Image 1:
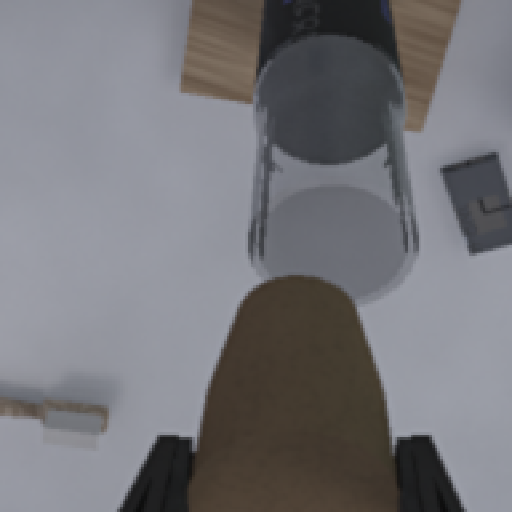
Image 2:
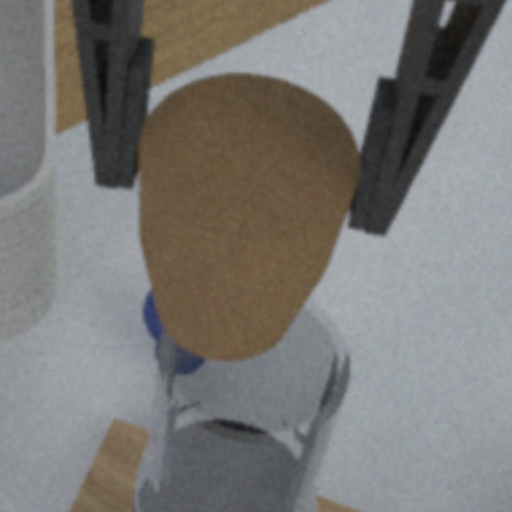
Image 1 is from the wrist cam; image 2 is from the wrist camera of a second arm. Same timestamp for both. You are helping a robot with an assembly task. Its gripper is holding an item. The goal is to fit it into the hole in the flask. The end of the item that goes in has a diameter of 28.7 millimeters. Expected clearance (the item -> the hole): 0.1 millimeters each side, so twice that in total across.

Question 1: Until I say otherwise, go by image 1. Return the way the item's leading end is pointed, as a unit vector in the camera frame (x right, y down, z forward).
[0.00, -0.51, 0.86]
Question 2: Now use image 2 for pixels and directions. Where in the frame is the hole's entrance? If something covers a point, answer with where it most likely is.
(254, 358)
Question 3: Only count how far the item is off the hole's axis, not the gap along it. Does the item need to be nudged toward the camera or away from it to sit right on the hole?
Away from it
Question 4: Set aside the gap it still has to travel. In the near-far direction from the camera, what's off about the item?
It's too near the camera.
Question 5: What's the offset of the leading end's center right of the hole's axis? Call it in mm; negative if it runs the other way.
-7
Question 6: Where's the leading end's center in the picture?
(224, 302)
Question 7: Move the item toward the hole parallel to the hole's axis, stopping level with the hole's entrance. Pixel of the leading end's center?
(214, 362)
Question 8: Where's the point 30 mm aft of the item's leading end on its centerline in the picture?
(244, 182)
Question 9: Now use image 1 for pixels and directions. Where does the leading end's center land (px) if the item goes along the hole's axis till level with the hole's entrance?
(299, 255)
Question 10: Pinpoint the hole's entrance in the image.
(333, 246)
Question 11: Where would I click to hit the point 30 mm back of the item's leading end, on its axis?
(294, 465)
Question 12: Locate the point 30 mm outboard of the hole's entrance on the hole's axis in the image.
(336, 363)
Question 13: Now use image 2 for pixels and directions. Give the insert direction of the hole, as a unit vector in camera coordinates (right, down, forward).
[-0.04, 0.62, 0.79]
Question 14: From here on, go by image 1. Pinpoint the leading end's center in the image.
(297, 321)
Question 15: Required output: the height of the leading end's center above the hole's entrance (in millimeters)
18 mm
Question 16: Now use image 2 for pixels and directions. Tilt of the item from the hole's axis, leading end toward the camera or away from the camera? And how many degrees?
0 degrees
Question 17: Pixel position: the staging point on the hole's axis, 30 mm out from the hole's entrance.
(276, 253)
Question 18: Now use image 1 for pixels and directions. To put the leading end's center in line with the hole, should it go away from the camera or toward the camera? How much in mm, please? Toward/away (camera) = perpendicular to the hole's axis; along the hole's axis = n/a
Toward, 2 mm
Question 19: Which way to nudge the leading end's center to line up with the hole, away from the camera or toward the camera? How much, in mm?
Toward, 2 mm
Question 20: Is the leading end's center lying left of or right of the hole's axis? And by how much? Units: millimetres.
Left, 7 mm
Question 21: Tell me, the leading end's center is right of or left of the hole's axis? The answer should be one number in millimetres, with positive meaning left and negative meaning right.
7
